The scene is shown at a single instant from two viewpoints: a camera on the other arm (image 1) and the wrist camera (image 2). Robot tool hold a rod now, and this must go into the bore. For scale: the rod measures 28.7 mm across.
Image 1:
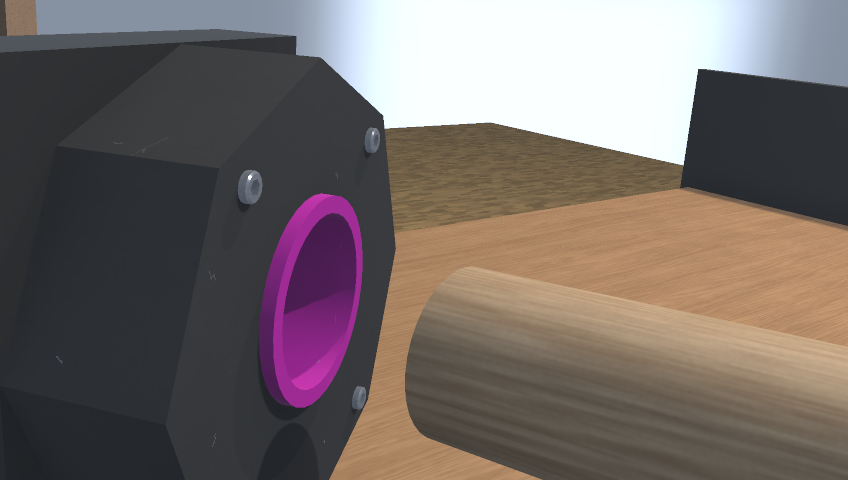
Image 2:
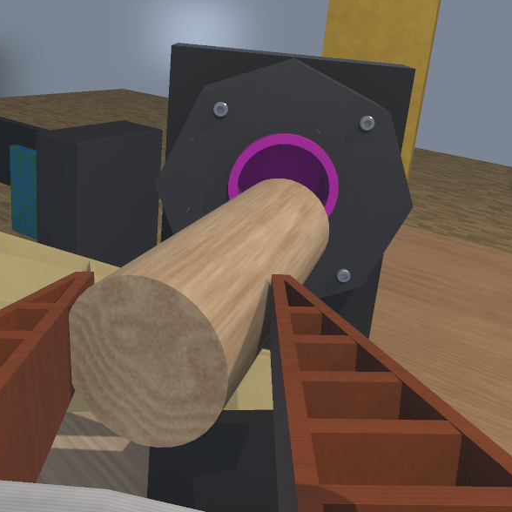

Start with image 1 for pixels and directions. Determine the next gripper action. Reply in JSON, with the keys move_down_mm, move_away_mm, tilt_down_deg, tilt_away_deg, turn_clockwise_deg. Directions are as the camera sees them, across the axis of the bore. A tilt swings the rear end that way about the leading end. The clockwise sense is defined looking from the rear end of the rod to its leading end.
{"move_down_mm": -4.4, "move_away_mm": 0.1, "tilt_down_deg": -4, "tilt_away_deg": 18, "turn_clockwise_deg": 0}

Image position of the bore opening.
(322, 301)

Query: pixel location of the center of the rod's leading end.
(458, 353)

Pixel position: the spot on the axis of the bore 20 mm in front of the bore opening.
(433, 321)

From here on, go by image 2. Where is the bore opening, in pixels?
(283, 189)

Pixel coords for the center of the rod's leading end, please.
(280, 226)

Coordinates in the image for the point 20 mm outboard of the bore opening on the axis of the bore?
(287, 208)

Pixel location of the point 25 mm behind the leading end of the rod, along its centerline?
(254, 252)

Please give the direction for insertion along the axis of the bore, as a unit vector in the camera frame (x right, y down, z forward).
[0.00, -0.28, 0.96]

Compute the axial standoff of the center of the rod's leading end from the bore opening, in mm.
25.0

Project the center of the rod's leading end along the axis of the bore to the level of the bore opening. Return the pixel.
(276, 200)

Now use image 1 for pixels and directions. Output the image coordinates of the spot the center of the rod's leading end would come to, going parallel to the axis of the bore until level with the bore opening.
(317, 326)
